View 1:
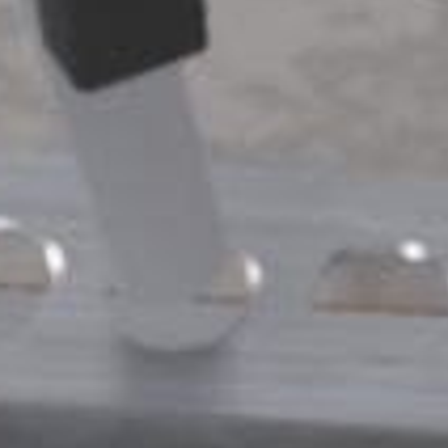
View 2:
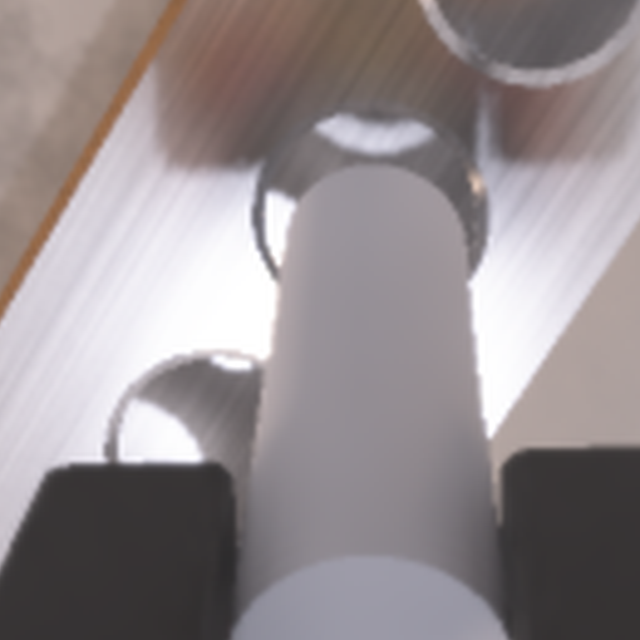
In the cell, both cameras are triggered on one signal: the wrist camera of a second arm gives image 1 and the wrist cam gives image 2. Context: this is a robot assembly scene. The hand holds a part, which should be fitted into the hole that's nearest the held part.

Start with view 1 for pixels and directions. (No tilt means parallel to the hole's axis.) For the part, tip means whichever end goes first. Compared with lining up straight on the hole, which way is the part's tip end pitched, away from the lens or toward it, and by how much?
Away from the lens, 2°
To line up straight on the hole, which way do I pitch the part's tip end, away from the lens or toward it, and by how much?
Toward the lens, 2°
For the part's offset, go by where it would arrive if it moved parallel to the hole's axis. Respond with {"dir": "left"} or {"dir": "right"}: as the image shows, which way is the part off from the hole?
{"dir": "left"}
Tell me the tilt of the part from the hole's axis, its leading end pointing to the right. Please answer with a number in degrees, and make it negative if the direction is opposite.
7
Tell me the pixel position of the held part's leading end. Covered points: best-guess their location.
[169, 263]
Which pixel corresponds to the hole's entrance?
[180, 288]
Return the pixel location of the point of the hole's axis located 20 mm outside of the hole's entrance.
[171, 198]
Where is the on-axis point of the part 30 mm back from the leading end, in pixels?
[130, 130]
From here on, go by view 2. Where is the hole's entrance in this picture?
[371, 219]
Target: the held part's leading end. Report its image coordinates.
[374, 249]
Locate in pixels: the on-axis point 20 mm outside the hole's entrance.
[370, 267]
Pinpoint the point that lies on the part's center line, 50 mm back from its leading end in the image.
[371, 483]
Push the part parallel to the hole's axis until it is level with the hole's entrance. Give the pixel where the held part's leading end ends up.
[374, 233]
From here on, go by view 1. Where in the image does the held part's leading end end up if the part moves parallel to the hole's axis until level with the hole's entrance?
[172, 292]
